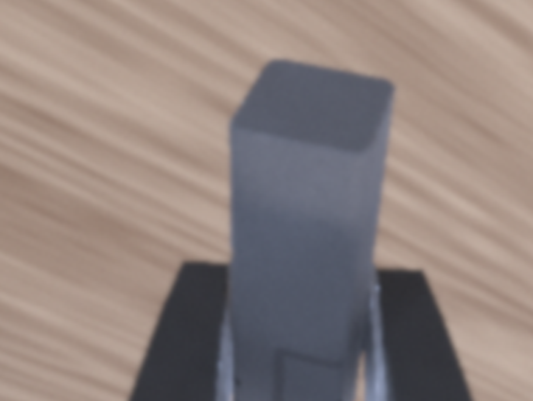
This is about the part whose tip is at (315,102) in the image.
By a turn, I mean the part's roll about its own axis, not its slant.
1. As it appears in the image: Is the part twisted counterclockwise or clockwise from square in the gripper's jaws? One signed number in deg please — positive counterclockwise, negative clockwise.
-16
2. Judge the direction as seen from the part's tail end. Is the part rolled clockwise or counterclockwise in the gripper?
counterclockwise
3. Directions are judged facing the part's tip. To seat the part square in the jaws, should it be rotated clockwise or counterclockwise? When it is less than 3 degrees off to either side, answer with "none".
counterclockwise
